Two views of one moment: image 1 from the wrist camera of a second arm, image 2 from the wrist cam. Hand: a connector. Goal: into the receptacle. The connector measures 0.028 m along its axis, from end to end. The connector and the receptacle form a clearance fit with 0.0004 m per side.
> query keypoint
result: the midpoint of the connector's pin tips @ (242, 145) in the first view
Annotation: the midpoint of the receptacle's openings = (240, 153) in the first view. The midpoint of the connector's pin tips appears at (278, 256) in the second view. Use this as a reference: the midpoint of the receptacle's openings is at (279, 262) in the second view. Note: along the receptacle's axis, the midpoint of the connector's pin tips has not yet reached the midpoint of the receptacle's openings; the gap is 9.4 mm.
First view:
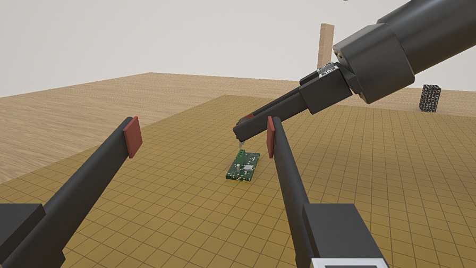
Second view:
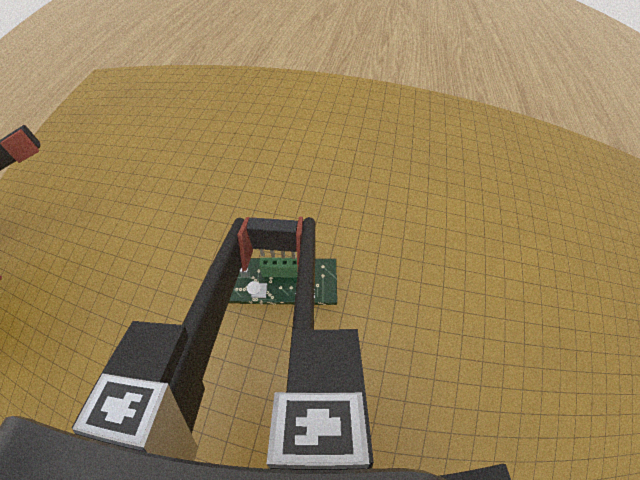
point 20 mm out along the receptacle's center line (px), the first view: (240, 136)
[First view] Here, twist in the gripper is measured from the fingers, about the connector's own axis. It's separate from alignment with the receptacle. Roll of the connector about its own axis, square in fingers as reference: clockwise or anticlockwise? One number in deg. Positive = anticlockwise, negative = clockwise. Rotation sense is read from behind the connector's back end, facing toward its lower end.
-5
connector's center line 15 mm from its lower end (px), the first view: (242, 132)
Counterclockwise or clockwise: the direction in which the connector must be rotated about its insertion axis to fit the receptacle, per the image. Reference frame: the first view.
counterclockwise
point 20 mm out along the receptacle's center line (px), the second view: (275, 242)
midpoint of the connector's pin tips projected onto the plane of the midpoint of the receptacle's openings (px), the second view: (280, 265)
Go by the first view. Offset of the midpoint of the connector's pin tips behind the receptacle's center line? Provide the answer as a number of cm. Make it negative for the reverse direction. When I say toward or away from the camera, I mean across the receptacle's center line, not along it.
0.00
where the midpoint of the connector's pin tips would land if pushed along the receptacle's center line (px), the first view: (242, 153)
